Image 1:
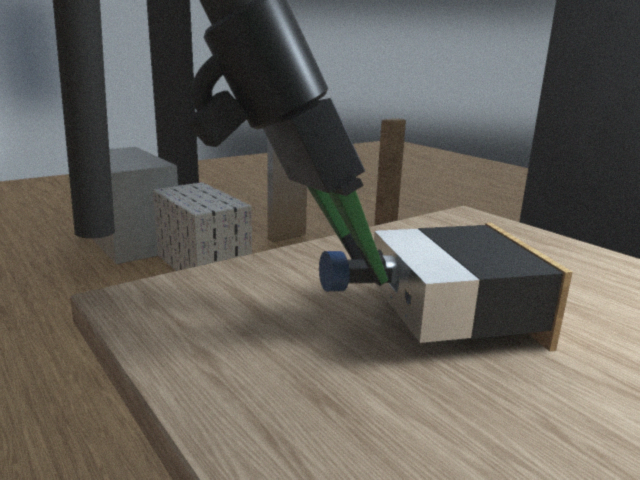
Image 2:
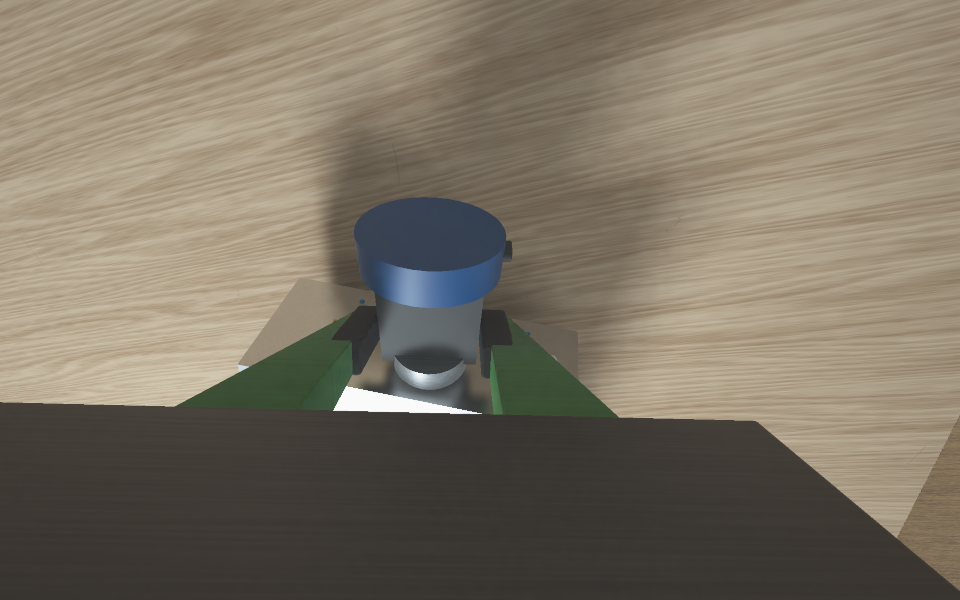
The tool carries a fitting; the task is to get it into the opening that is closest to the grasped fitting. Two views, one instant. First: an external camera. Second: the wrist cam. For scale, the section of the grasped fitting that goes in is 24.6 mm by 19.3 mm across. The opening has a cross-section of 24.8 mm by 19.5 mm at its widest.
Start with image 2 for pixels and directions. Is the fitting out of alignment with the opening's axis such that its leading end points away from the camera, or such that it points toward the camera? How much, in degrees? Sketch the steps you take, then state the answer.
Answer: If it were straight, the fitting would be seen about 41° from end-on
It's seen about 37° from end-on
Its rear end leans 41 - 37 = 4° toward the camera, so its leading end points away from the camera
So: Away, 4°

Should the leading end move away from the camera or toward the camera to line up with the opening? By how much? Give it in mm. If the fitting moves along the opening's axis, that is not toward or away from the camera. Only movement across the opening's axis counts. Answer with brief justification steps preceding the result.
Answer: Image 2: leading end at [430, 360], opening at [435, 347]
Image 1: leading end at [391, 271], opening at [393, 279]
Let g be the gap along the axis, d the offset away from image 2's camera, and s the offset to the right in image 2
s ≈ -1.3 mm
In image 2 it looks -4.4 mm out along the axis: 0.68 g + 0.74 d = -4.4
In image 1 it looks -6.7 mm across the axis (down is positive): 0.96 d - 0.29 s = -6.7
Solving: g = 1.6 mm, d = -7.4 mm
So: Away, 7.4 mm

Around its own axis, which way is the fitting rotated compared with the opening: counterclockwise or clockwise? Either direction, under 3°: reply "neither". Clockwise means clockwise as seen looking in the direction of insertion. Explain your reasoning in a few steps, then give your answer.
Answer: Across its leading end, its midline runs from [395, 358] to [464, 362]
Matched to the opening, that would run from [396, 354] to [464, 366]
So it's rolled about 9° counterclockwise
So: Counterclockwise

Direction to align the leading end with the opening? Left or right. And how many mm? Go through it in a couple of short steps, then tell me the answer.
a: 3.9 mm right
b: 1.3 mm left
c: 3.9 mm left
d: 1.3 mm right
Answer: Leading end at [430, 360], opening at [435, 347]
Gap along the axis ≈ 1.6 mm
Pushed straight in, it lands at [430, 363]
Its miss has a component of 3.9 px left
Scale that way ≈ 2.9 px/mm
Offset = 3.9 / 2.9 = 1.3 mm
So: d

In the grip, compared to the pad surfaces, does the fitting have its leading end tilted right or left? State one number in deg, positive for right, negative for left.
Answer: -2

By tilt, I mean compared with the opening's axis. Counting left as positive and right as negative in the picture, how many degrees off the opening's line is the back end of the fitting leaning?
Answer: 3°

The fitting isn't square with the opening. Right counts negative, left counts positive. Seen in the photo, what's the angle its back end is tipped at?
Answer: 3°

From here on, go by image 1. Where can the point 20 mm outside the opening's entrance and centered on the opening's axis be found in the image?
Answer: [369, 281]

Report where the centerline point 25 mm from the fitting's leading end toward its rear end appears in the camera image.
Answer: [362, 271]

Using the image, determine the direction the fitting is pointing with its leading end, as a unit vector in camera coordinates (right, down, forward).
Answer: [0.96, 0.01, 0.28]

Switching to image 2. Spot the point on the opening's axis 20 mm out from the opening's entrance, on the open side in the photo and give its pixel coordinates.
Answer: [439, 306]

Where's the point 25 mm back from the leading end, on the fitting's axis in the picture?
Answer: [430, 310]

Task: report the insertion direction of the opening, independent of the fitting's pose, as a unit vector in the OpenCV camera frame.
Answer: [-0.13, 0.74, 0.66]

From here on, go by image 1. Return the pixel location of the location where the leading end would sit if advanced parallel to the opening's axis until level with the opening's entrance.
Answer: [393, 270]

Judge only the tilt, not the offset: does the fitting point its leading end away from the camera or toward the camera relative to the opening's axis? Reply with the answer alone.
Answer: Away

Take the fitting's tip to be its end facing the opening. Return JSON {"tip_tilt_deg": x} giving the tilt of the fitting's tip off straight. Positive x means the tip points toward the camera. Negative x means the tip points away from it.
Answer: {"tip_tilt_deg": -4}
